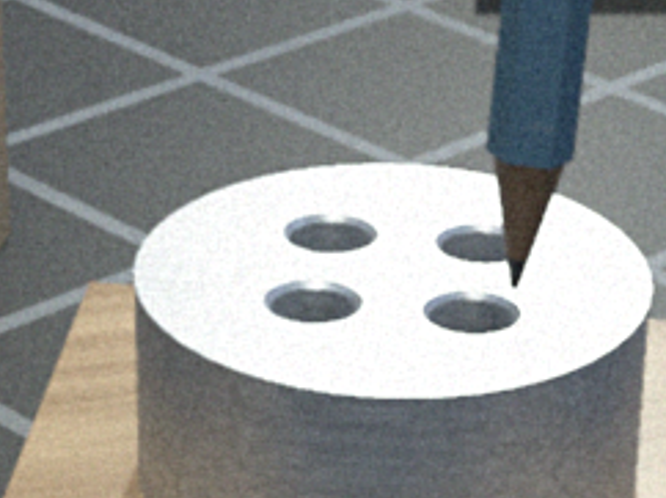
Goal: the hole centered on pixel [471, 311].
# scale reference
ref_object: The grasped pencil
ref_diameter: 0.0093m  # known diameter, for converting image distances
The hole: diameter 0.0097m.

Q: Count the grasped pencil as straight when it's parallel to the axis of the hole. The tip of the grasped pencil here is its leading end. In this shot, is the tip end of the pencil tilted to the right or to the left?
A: It's tilted to the left.

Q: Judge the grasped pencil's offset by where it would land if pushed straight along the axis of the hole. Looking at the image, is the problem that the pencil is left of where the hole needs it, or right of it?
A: It's right of it.

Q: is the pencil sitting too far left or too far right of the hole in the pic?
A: too far right

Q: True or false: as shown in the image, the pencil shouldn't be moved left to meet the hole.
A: False

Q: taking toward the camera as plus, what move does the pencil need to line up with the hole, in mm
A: -12.8 mm

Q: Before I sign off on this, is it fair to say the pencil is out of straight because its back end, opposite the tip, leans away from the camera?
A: Yes

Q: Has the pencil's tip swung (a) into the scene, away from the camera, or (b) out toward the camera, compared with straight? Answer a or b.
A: b
